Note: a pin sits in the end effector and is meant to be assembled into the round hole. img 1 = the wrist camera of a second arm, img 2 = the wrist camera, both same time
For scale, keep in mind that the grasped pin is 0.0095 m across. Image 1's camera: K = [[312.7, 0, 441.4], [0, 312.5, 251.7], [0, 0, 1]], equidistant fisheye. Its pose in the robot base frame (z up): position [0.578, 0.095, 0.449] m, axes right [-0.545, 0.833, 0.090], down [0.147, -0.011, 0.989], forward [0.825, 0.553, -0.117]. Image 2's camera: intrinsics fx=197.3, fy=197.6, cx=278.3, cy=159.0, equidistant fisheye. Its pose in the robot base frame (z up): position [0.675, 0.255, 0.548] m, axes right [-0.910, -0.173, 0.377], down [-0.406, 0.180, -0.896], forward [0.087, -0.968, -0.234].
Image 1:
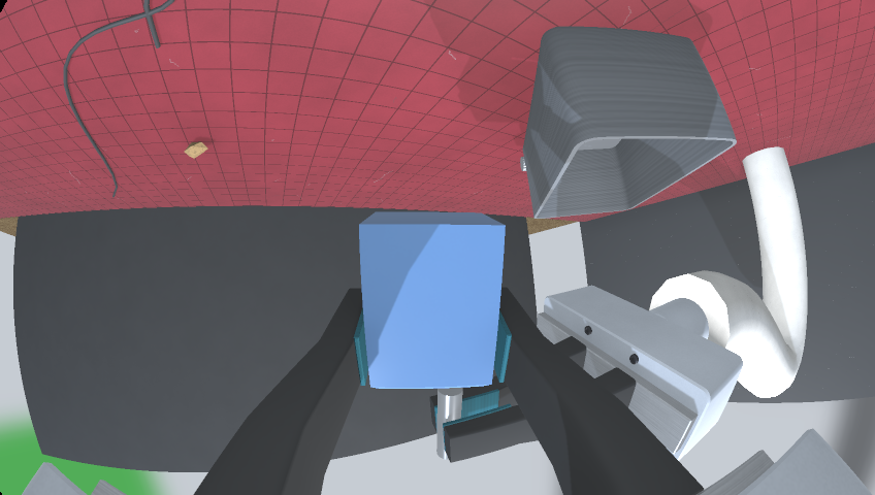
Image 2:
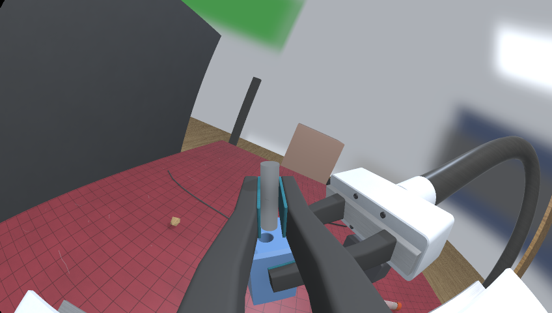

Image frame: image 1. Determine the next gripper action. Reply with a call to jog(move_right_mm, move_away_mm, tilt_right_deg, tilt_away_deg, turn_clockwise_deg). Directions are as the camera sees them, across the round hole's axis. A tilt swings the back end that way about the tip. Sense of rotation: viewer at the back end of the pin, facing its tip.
jog(-4.9, 0.4, 0, 0, 0)
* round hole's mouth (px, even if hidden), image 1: [437, 361]
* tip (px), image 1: [450, 388]
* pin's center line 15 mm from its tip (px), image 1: [449, 416]
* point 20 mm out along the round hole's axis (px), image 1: [437, 403]
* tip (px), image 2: [269, 226]
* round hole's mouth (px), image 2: [265, 237]
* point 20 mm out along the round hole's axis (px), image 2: [265, 210]
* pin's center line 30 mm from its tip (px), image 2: [269, 177]
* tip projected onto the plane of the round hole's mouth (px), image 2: [269, 241]
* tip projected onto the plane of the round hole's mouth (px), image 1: [451, 362]
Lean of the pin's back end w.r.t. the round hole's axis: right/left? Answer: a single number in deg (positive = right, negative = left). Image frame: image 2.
0
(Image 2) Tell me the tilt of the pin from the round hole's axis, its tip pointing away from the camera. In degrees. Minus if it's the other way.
0
